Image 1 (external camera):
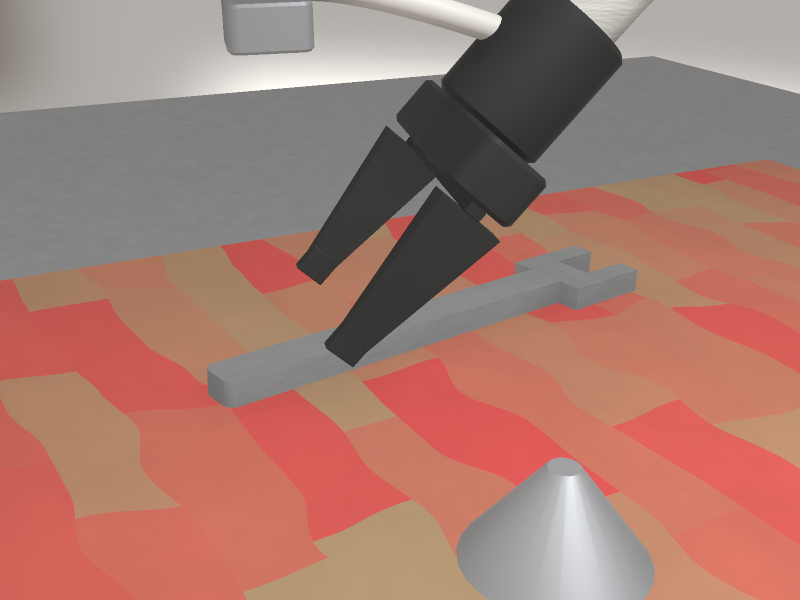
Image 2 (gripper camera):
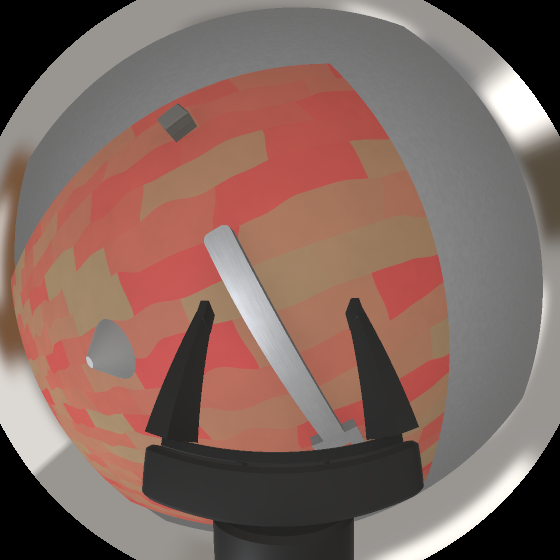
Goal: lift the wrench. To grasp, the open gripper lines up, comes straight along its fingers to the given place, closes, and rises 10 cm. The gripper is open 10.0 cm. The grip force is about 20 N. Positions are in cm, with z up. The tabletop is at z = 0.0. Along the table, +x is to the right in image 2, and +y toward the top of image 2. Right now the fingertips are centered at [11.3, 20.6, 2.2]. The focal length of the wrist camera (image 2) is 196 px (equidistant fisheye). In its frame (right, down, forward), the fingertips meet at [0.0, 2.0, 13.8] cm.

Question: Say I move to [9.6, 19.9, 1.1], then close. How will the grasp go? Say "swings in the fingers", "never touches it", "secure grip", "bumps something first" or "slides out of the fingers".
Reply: slides out of the fingers
